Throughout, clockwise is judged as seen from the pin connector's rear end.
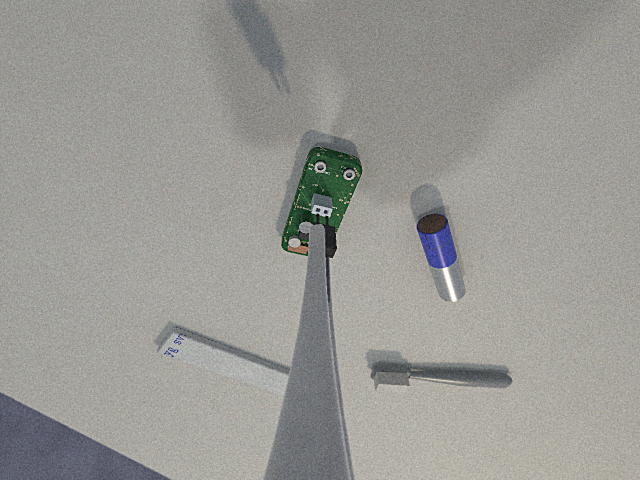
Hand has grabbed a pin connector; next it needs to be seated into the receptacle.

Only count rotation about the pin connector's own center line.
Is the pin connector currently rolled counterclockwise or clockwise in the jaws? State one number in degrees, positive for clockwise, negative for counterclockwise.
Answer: 26
